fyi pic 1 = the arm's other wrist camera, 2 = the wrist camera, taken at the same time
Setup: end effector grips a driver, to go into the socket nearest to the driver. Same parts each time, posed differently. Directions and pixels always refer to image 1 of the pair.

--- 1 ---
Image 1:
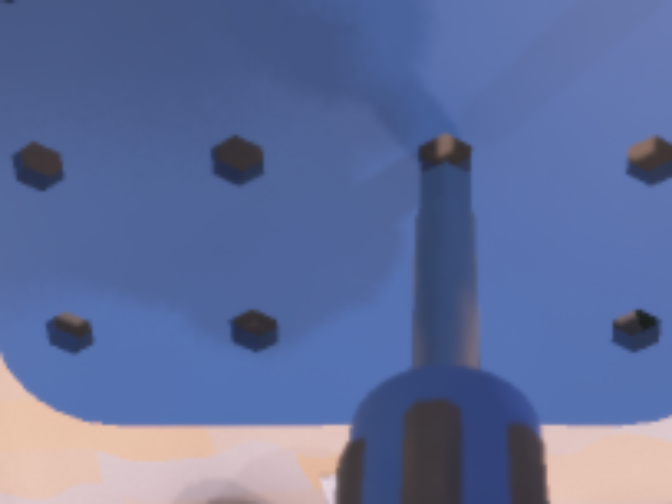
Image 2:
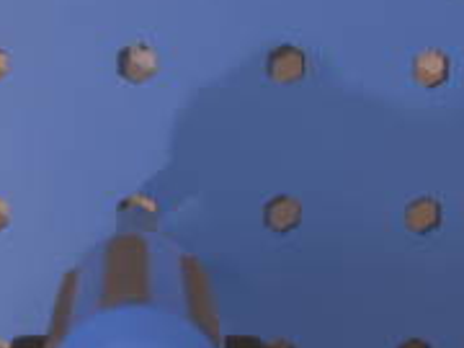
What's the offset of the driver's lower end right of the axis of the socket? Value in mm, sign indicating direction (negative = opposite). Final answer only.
0
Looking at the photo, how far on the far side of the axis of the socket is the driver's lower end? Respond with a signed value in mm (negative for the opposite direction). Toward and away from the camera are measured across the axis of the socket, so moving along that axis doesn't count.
0
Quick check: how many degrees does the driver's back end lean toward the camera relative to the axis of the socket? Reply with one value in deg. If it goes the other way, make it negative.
0
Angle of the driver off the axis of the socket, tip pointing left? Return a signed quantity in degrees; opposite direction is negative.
0
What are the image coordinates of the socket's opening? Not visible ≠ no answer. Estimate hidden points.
(445, 159)

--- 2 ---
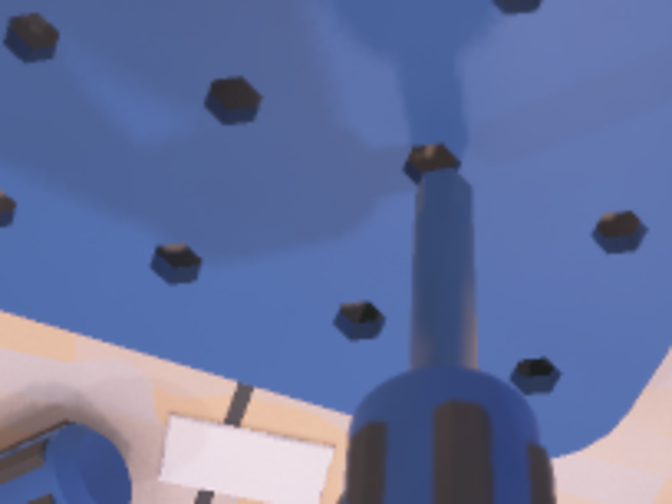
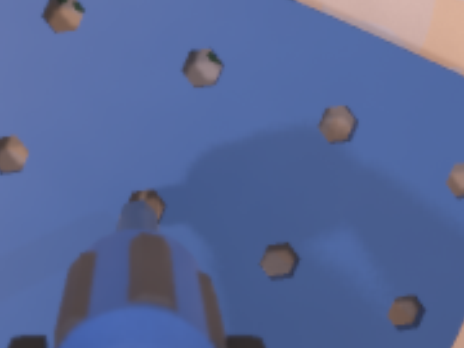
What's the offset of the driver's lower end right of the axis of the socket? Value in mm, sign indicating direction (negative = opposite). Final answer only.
2
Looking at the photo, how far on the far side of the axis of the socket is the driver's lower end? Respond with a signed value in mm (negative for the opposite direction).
-1
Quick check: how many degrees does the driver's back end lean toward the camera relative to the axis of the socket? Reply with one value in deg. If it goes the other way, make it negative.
3
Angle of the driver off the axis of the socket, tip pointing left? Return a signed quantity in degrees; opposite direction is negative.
1
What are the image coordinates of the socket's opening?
(431, 167)

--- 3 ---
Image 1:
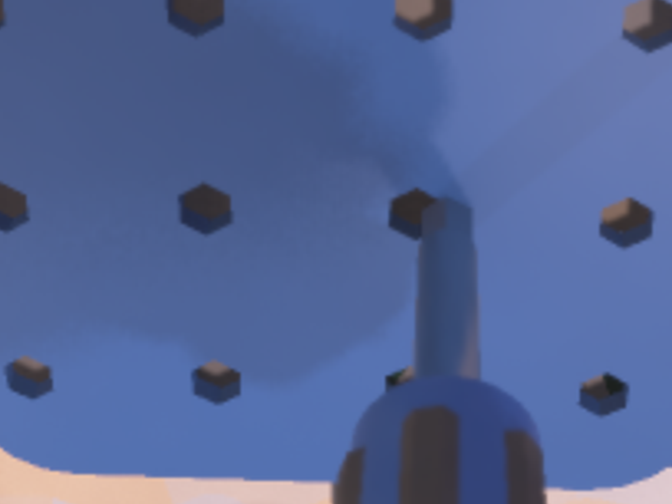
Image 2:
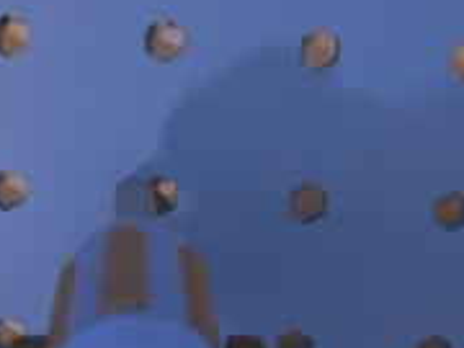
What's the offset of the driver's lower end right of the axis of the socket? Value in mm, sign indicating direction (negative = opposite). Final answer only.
4
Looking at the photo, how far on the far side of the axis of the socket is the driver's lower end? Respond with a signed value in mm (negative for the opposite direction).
1
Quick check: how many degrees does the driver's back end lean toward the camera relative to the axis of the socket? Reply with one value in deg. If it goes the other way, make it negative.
2
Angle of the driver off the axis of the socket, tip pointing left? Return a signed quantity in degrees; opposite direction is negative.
0
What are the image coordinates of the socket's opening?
(416, 214)

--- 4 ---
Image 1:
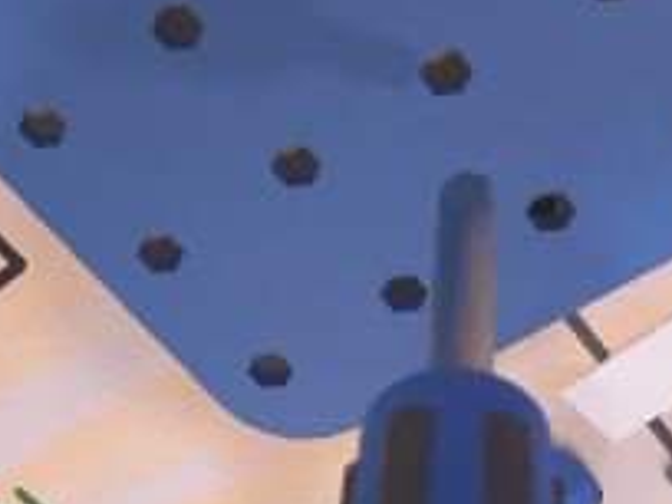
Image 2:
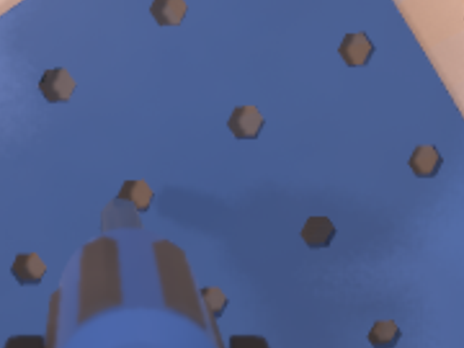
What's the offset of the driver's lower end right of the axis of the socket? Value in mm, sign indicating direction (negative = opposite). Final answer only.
4
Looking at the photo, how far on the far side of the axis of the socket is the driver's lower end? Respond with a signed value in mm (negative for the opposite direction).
3
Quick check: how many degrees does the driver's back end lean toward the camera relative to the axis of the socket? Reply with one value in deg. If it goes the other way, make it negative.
0
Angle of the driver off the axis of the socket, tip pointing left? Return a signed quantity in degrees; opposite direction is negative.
-1
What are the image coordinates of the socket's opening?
(446, 73)
